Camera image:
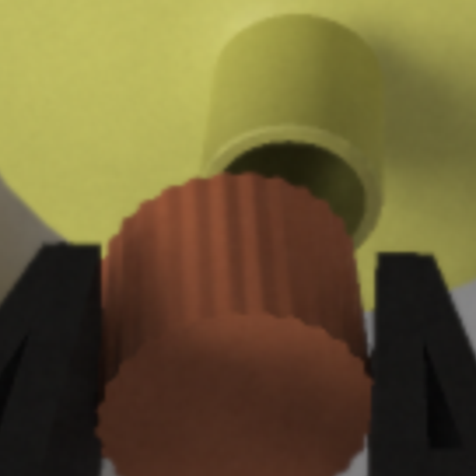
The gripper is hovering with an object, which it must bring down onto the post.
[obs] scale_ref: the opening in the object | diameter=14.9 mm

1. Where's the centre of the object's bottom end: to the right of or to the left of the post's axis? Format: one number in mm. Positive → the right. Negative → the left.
-4
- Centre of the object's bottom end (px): (229,273)
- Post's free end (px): (289,201)
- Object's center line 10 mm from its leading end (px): (235,377)
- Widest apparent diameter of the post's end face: 186 px
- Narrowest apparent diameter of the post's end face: 145 px
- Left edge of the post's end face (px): (196,194)
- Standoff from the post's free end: 9 mm
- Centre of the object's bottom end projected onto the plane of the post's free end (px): (237,191)
